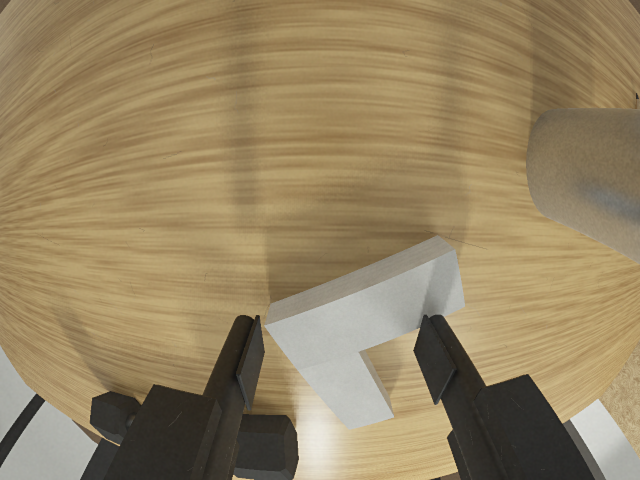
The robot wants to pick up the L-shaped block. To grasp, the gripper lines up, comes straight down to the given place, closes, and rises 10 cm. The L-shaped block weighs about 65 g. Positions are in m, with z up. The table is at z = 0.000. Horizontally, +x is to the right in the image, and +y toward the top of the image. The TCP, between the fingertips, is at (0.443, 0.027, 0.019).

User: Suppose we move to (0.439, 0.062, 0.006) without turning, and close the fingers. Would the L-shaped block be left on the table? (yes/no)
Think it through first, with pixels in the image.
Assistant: Open fingertips: (249, 240) and (411, 243)
Their height above the table: 0.006 m
Way in: a finger hits the L-shaped block at (419, 265).
Answer: yes

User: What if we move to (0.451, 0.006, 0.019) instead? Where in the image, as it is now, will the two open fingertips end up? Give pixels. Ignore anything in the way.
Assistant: (286, 369) and (423, 364)

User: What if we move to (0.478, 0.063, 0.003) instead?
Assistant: (348, 234) and (485, 237)
